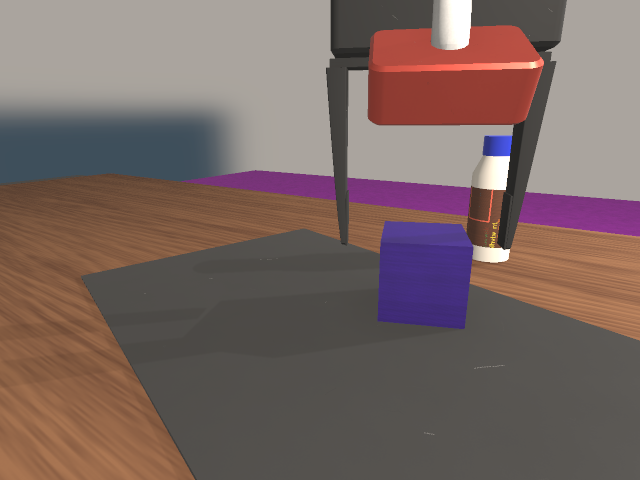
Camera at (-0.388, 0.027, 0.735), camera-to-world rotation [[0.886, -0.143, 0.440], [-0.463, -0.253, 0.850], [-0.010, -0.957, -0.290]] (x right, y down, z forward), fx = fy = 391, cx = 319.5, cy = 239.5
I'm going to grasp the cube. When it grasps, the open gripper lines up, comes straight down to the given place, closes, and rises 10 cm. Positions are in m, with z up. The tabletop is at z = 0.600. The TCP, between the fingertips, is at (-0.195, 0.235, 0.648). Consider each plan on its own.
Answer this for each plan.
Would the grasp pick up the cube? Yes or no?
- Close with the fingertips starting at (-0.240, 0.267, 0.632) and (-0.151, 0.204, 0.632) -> Yes
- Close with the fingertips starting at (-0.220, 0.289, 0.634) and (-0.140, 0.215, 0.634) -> Yes
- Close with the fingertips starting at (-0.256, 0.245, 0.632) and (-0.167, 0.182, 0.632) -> Yes
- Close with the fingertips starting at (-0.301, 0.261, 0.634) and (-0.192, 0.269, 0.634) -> No
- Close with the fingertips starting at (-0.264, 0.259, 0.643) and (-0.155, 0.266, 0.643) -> No
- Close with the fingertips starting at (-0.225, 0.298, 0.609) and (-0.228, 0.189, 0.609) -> No
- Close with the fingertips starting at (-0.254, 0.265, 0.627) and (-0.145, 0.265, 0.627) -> No
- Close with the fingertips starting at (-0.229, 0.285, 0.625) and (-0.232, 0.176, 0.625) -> No
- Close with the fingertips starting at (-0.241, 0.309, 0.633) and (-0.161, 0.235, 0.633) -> No
